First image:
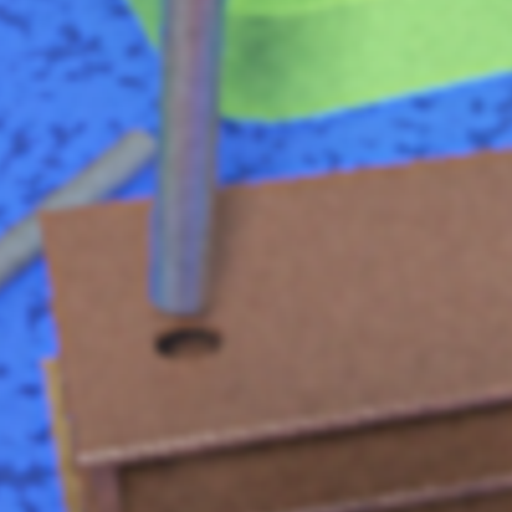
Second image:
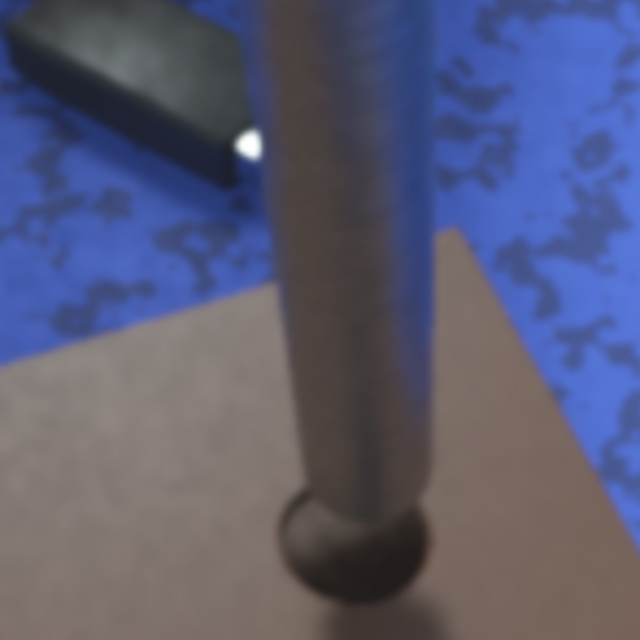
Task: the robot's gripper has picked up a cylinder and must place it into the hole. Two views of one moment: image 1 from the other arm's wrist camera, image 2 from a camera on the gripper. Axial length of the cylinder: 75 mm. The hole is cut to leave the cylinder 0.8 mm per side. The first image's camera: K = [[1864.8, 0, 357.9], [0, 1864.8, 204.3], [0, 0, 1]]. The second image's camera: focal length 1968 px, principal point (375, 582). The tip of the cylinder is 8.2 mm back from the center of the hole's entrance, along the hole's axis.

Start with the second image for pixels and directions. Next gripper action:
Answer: Swing the cylinder's rear end 4° right and 9° away from the camera, pivoting on its tip. Move the cylinder 1.1 mm toward the camera. Then guide it straight in.
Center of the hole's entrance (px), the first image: (187, 338)
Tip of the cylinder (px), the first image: (179, 297)
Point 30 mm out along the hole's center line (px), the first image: (173, 164)
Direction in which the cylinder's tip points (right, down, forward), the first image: [-0.08, 0.90, 0.43]
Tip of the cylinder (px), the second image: (367, 462)
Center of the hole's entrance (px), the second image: (355, 537)
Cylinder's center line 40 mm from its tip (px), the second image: (344, 116)
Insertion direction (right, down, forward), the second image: [-0.05, 0.49, 0.87]
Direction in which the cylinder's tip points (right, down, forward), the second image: [0.02, 0.36, 0.93]
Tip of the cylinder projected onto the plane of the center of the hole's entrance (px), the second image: (361, 525)
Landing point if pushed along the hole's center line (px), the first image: (183, 342)
